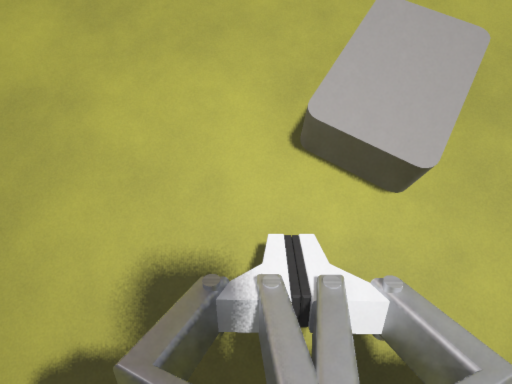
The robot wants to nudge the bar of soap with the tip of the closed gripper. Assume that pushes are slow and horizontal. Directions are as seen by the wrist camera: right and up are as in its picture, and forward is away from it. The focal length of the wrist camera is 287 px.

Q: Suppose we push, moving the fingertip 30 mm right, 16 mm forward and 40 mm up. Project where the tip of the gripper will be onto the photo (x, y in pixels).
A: [360, 139]

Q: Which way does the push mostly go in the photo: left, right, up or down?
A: up

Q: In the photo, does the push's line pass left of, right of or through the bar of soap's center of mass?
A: Through it

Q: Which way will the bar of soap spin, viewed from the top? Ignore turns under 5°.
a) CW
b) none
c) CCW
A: b
